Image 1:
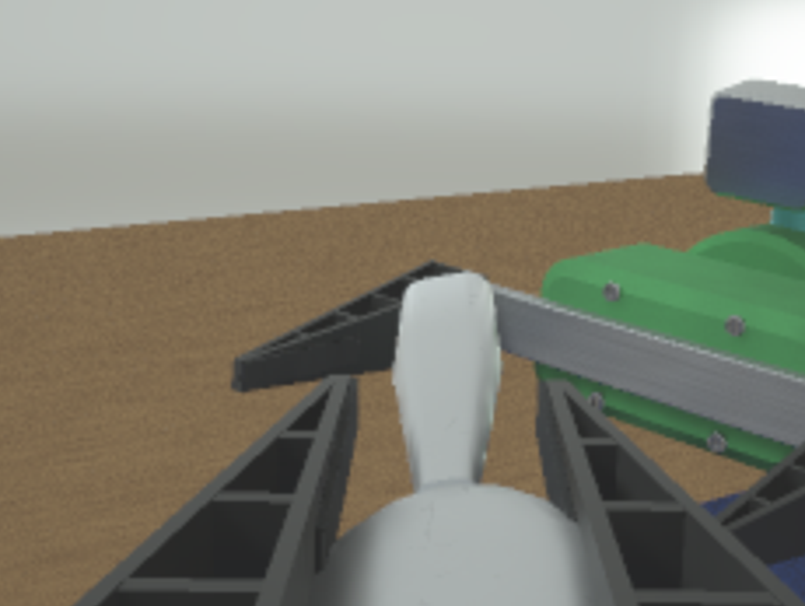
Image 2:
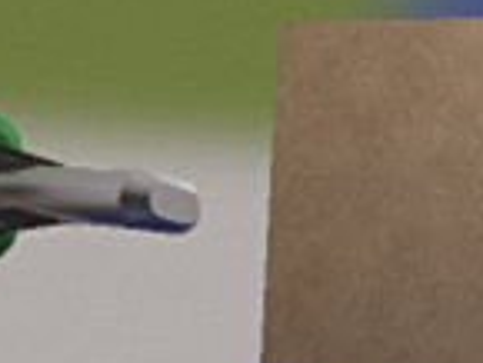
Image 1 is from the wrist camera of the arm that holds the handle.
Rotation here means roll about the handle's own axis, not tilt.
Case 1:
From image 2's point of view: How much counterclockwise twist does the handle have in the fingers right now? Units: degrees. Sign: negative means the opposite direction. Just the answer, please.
-11
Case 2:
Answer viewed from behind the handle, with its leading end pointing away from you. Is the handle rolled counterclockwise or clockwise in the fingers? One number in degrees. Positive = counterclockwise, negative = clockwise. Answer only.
11
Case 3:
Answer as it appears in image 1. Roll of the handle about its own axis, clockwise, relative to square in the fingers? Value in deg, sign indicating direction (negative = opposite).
-11
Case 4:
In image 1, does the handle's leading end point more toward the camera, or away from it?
Away
